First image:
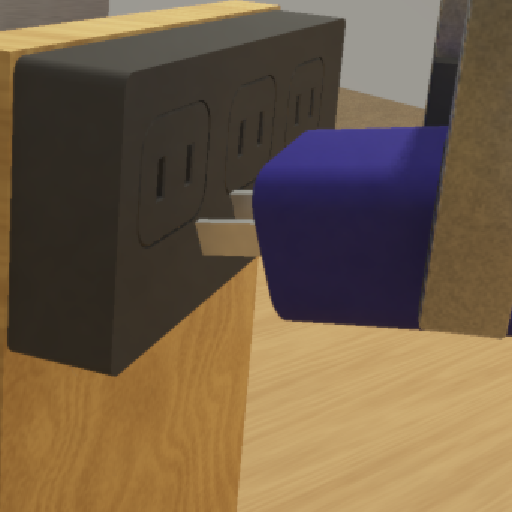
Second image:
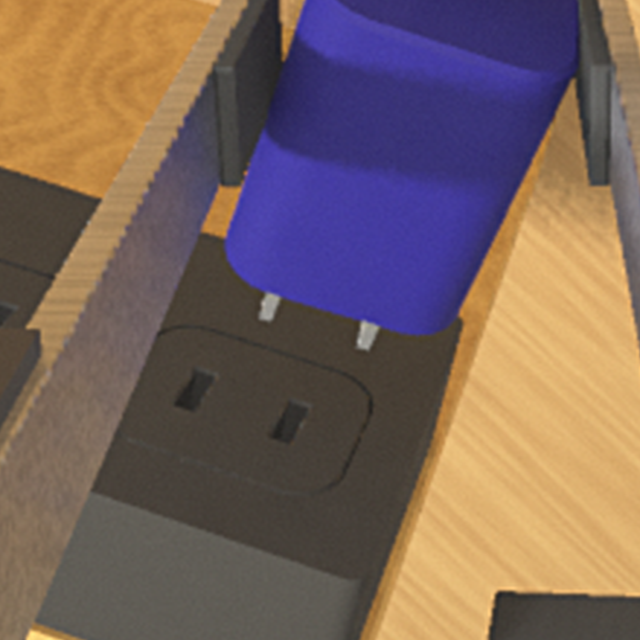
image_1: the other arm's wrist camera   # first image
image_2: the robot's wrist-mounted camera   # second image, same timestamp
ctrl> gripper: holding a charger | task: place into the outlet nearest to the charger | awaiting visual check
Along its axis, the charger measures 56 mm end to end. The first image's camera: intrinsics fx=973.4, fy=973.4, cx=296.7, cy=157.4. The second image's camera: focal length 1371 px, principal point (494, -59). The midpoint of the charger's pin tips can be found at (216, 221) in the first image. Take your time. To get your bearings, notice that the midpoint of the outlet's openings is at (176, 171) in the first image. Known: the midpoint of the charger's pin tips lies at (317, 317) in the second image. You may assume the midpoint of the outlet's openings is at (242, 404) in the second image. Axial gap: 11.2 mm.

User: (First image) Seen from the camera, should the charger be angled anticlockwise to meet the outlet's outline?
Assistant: No
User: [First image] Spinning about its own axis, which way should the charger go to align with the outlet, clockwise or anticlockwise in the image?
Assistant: It should go clockwise.
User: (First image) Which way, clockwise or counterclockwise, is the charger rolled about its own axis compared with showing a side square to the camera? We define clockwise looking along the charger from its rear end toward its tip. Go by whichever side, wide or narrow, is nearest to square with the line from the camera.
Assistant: counterclockwise
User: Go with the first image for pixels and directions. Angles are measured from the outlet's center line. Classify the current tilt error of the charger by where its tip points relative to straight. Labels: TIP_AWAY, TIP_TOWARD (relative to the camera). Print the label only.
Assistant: TIP_AWAY
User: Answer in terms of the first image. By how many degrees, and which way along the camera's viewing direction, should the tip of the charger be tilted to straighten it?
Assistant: 12° toward the camera
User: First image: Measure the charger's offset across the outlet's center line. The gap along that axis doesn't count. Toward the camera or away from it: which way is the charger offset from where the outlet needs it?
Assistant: Toward
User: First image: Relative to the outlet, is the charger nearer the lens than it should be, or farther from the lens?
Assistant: Nearer
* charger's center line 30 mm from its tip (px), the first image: (369, 224)
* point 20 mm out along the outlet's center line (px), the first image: (275, 189)
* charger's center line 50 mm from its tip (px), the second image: (439, 15)
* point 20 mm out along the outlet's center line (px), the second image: (271, 269)
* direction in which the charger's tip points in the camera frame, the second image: [-0.33, 0.79, 0.52]
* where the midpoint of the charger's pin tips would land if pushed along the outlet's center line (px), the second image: (301, 389)
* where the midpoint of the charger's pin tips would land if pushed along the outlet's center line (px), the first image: (160, 210)
